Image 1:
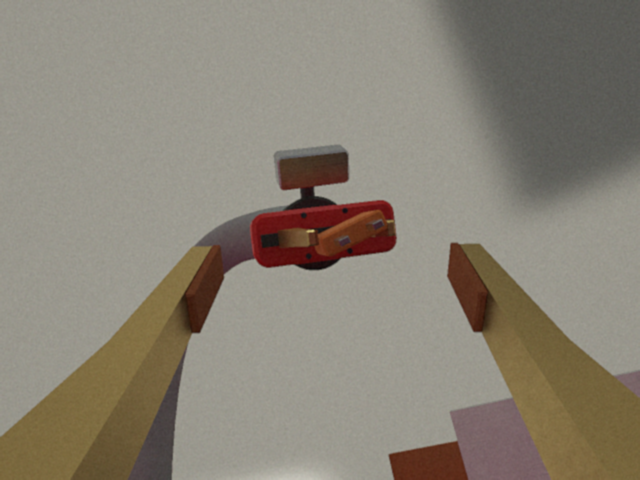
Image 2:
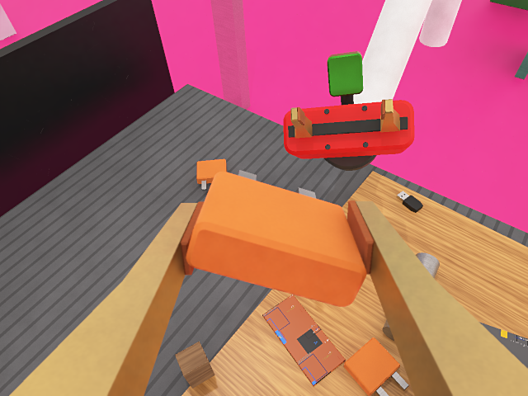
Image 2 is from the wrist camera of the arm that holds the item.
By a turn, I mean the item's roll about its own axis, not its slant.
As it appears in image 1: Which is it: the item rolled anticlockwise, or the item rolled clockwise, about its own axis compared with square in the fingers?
anticlockwise
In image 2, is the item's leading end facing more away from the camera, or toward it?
away
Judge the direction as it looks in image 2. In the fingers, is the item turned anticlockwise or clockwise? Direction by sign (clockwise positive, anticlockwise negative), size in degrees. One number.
19
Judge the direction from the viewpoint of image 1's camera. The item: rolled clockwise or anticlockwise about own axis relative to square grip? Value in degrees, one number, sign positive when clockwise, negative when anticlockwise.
-19
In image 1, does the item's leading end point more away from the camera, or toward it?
toward
